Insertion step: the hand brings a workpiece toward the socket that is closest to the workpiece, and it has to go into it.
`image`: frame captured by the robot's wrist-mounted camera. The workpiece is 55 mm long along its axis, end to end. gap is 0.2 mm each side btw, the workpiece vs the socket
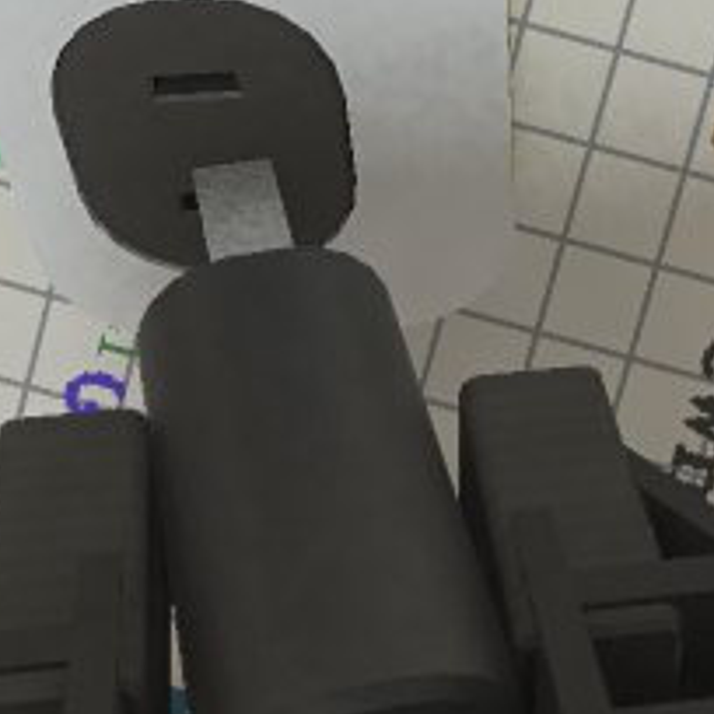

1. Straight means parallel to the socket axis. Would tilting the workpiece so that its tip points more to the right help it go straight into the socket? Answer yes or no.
yes
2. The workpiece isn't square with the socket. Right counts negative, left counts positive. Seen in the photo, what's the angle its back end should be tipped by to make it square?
11.6°
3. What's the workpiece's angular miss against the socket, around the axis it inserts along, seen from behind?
4.0 degrees clockwise
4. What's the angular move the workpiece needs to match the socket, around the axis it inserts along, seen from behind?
4.0 degrees counterclockwise
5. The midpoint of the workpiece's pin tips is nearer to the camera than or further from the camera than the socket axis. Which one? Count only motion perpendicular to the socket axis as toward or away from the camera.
further
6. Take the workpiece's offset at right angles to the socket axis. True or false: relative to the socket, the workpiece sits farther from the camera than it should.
True
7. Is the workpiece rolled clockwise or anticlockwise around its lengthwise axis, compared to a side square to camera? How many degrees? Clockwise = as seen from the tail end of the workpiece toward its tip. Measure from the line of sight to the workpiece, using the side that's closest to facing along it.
clockwise, 5.0 degrees
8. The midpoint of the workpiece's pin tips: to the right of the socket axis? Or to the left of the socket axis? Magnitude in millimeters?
right, 3.3 mm
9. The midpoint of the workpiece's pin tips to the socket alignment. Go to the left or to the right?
left
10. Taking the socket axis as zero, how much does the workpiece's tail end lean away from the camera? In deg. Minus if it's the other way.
-5.9
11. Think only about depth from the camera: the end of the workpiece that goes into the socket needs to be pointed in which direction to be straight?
Toward the camera
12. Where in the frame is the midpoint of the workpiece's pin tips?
(238, 228)
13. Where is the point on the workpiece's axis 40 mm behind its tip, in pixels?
(326, 605)
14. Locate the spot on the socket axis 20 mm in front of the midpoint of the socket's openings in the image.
(186, 319)
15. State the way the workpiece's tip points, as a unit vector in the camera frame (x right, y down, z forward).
[-0.23, -0.66, 0.72]
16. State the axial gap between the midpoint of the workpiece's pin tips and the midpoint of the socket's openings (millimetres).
4.7 mm
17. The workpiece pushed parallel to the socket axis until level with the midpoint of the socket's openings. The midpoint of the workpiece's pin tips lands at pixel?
(242, 191)
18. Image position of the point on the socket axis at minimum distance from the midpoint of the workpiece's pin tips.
(203, 183)
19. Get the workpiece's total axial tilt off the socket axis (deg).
13.0 degrees
